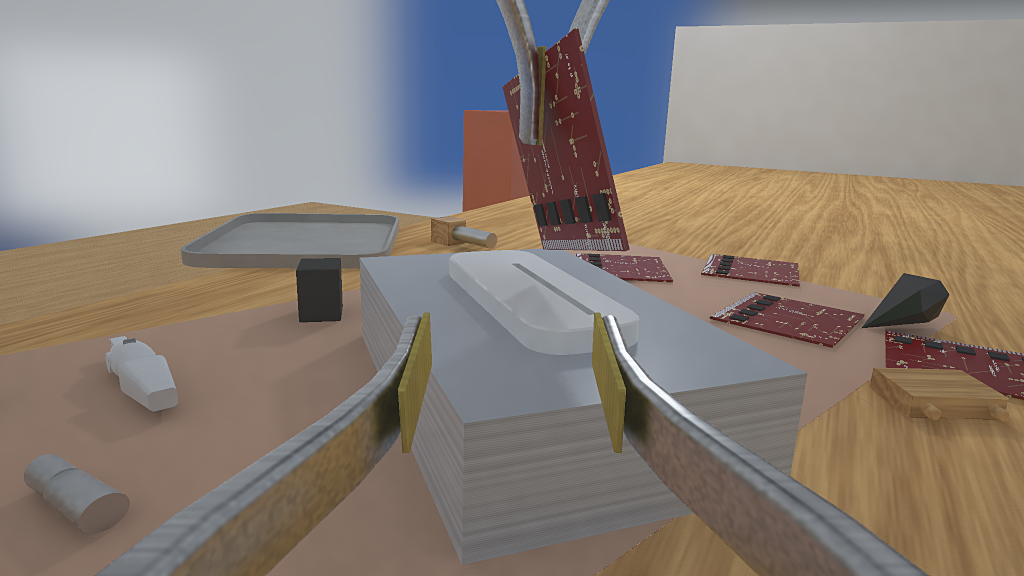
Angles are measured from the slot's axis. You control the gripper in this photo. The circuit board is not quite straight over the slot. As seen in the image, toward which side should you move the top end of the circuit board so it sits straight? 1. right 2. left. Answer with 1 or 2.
1

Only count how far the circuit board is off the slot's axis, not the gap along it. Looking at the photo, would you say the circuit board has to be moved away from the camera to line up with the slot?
Yes

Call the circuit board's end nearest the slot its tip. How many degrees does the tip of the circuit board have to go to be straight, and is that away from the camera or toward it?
6°, away from the camera

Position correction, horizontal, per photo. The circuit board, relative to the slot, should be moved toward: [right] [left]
Left

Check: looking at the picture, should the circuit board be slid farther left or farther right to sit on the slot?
Farther left

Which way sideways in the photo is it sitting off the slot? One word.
right
